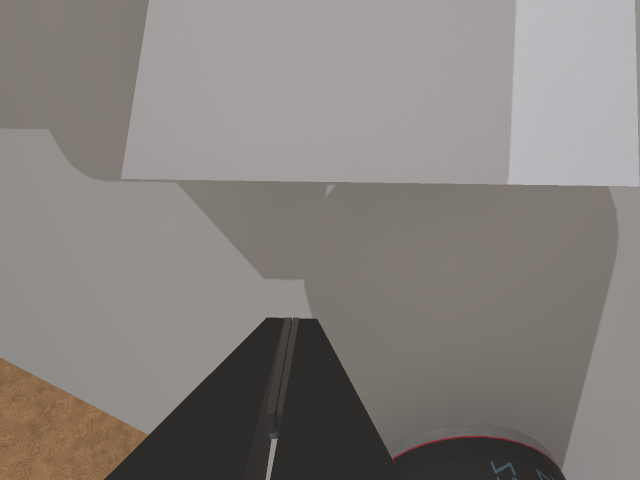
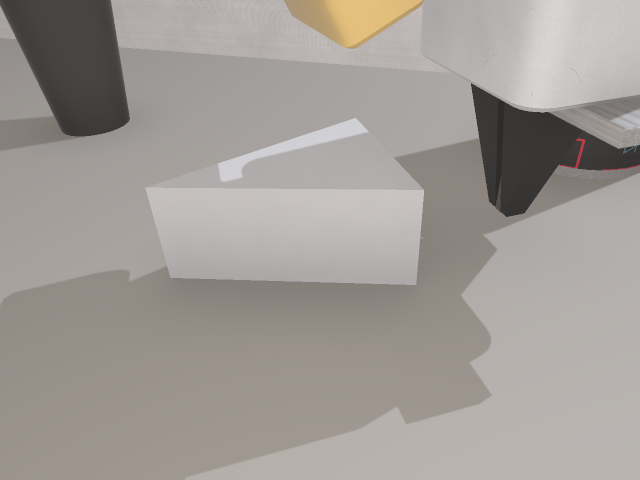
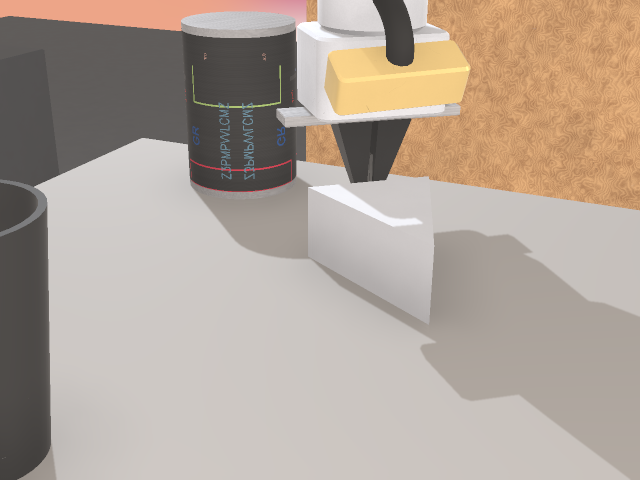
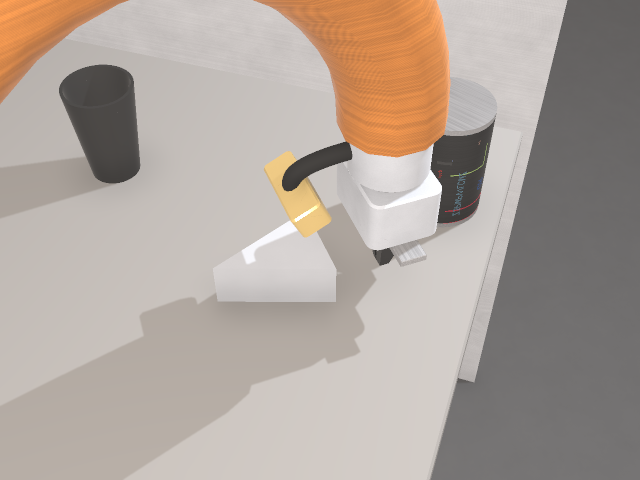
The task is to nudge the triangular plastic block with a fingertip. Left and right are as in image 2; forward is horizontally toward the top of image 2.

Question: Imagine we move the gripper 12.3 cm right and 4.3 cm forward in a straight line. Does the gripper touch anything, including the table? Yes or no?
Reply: Yes
